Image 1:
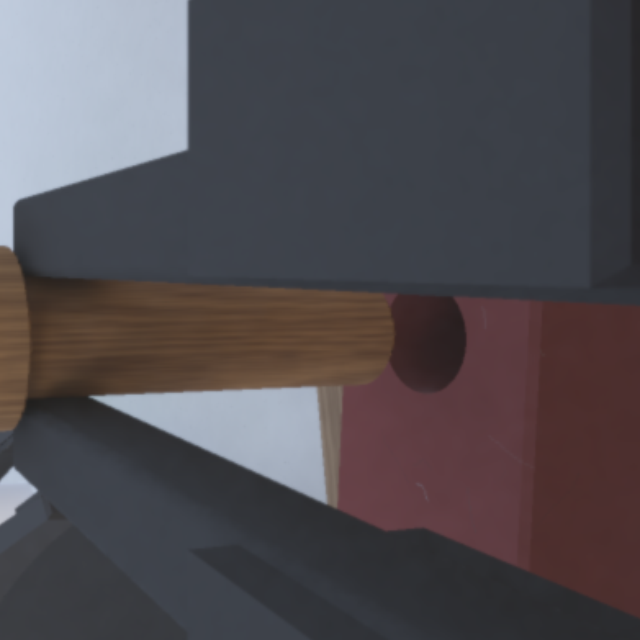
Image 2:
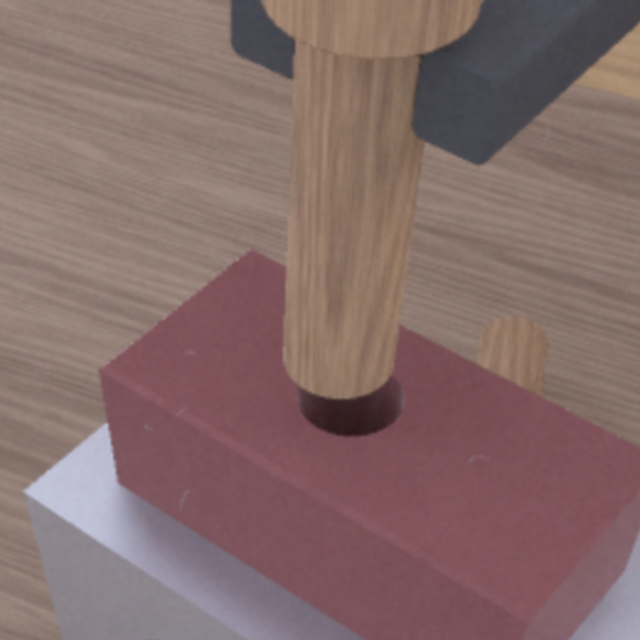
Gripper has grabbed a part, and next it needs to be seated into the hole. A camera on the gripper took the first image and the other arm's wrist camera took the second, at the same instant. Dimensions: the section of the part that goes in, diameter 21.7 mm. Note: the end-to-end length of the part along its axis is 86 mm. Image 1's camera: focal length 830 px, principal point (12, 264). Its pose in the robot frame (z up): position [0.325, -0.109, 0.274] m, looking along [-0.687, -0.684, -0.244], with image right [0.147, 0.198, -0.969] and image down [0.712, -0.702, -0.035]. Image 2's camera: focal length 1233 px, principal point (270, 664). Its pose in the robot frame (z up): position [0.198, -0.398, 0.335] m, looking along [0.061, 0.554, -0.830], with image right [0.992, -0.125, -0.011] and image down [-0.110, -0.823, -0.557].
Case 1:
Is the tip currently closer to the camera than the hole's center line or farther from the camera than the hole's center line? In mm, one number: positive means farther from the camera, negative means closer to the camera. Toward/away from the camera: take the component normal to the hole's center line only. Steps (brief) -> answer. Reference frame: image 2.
Image 2: tip at (337, 366), hole at (350, 397)
Image 1: tip at (363, 329), hole at (422, 336)
Let g be the gap along the axis, d the offset away from image 2's camera, and s the offset to the right in image 2
s ≈ -2.9 mm
In image 2 it looks 5.9 mm out along the axis: 0.72 g + 0.69 d + 0.01 s = 5.9
In image 1 it looks 10.4 mm out along the axis: 0.76 g - 0.57 d - 0.32 s = 10.4
Solving: g = 10.6 mm, d = -2.5 mm
Final answer: -2.5
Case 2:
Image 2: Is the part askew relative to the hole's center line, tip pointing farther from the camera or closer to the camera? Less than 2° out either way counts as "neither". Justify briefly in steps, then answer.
If it were straight, the part would be seen about 47° from end-on
It's seen about 47° from end-on
Its rear end leans 47 - 47 = 0°
Final answer: neither
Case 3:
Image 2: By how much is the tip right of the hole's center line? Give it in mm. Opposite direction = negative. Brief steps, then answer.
Tip at (337, 366), hole at (350, 397)
Gap along the axis ≈ 10.6 mm
Pushed straight in, it lands at (336, 405)
Its miss has a component of 14.2 px left
Scale that way ≈ 4.89 px/mm
Offset = 14.2 / 4.89 = 2.9 mm
Final answer: -2.9
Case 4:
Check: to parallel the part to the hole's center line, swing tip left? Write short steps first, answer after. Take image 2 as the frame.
Tip at (337, 366)
50 mm back along its center line: (358, 137)
If it were straight, that would be at (348, 134)
The difference has a component of 9.9 px right
At about 6.13 px/mm, that's 9.9 / 6.13 = 1.6 mm
Its rear end leans asin(1.6 / 50) = 2° that way, so its tip points left
Final answer: No
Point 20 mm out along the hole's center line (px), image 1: (334, 335)
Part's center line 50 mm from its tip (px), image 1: (128, 334)
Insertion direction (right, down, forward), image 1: [0.97, 0.04, 0.24]
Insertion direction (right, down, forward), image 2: [0.01, 0.56, 0.83]
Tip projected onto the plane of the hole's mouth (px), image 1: (409, 330)
